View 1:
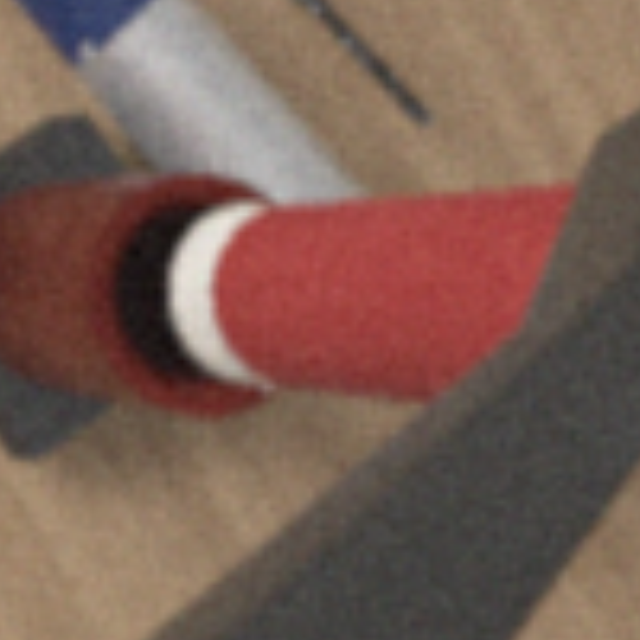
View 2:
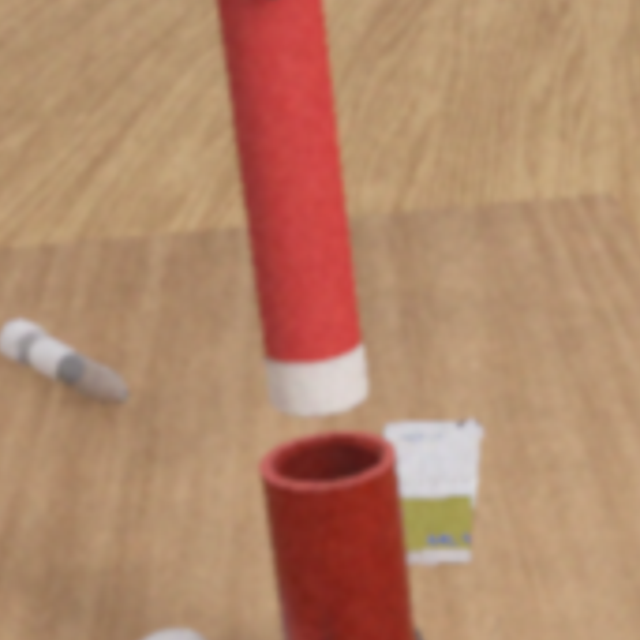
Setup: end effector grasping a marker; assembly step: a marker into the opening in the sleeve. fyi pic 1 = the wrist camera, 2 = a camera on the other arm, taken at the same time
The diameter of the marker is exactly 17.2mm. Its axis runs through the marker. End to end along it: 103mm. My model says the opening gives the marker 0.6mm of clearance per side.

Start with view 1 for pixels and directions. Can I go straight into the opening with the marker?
Yes. It's lined up and straight, so guide it straight in.
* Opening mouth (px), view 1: (205, 295)
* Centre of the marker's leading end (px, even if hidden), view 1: (252, 294)
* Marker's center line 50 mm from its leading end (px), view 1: (519, 300)
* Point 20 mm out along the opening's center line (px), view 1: (286, 298)
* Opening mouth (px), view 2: (328, 458)
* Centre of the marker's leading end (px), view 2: (319, 400)
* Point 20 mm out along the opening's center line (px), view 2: (316, 355)
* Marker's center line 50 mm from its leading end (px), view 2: (285, 125)
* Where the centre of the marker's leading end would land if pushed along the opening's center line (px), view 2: (326, 458)
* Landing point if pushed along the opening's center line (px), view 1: (207, 292)
